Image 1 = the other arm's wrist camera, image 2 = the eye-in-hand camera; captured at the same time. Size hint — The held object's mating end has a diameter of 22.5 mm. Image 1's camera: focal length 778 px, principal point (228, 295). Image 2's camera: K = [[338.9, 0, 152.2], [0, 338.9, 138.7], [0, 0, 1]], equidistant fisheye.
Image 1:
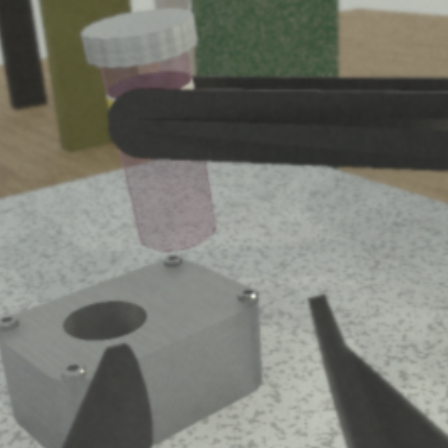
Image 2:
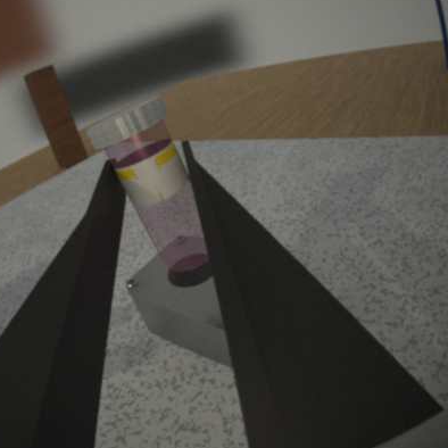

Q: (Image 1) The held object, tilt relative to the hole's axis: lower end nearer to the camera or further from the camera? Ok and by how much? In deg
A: Further, 5°
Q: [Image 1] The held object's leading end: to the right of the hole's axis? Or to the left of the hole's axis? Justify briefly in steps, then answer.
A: Lower end at (178, 234), hole at (105, 319)
Gap along the axis ≈ 25.6 mm
Pushed straight in, it lands at (185, 312)
Its miss has a component of 80.7 px to the right
Scale that way ≈ 3.33 px/mm
Offset = 80.7 / 3.33 = 24.2 mm
Answer: Right
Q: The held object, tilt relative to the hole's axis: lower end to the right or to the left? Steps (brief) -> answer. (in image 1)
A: Lower end at (178, 234)
50 mm back along its center line: (144, 61)
If it were straight, that would be at (162, 55)
The difference has a component of 18.7 px to the left
At about 3.89 px/mm, that's 18.7 / 3.89 = 4.8 mm
Its back end leans asin(4.8 / 50) = 6° that way, so its lower end points to the right
Answer: Right
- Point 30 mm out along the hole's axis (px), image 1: (91, 226)
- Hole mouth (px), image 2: (192, 269)
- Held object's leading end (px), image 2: (192, 254)
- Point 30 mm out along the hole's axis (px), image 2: (173, 219)
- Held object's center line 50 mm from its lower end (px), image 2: (135, 137)
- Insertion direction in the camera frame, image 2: [0.33, 0.91, 0.24]
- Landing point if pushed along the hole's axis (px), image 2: (208, 299)
